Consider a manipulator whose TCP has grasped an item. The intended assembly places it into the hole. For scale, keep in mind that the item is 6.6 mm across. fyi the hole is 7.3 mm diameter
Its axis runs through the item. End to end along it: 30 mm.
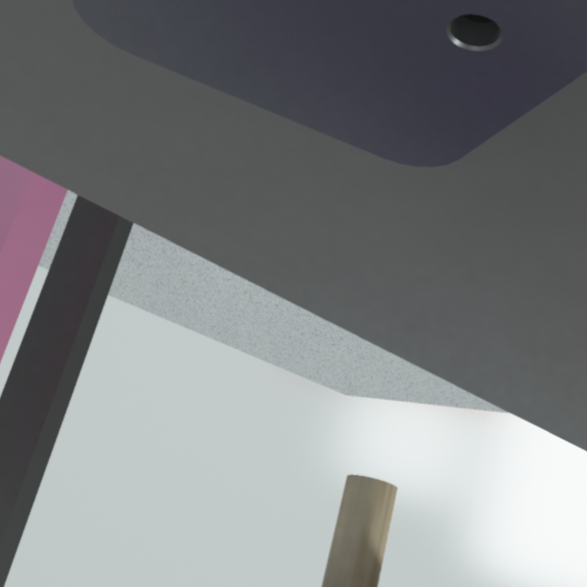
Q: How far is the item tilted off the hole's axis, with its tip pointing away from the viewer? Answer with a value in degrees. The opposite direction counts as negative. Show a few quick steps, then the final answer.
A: Tip at (372, 482)
10 mm back along its center line: (354, 564)
If it were straight, that would be at (353, 563)
The difference has a component of 0.6 px toward the viewer
At about 0.49 px/mm, that's 0.6 / 0.49 = 1.2 mm
Its tail end leans asin(1.2 / 10) = 7° that way, so its tip points away from the viewer
Final answer: +7
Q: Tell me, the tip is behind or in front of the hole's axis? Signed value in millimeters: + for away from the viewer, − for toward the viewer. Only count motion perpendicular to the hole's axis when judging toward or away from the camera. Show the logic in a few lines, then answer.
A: Tip at (372, 482), hole at (474, 33)
Gap along the axis ≈ 63.9 mm
Pushed straight in, it lands at (471, 56)
Its miss has a component of 23.3 px away from the viewer
Scale that way ≈ 4.22 px/mm
Offset = 23.3 / 4.22 = 5.5 mm
Final answer: +5.5
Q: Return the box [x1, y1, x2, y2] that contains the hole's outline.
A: [449, 16, 499, 48]
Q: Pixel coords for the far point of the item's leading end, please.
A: (371, 486)
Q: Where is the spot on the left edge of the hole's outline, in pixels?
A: (449, 28)
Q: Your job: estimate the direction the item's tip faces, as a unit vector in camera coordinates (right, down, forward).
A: [0.24, -0.89, 0.39]
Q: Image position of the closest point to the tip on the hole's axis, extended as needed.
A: (369, 479)
